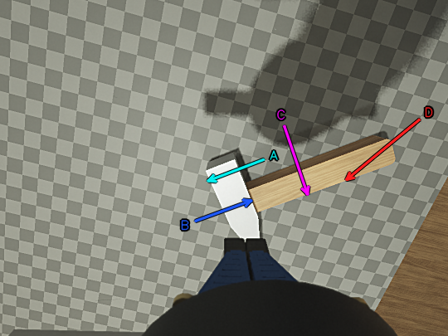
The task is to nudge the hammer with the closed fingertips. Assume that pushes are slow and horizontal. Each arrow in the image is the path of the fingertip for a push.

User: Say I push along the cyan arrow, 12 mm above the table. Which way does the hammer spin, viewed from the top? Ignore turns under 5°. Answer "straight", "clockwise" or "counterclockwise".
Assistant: counterclockwise
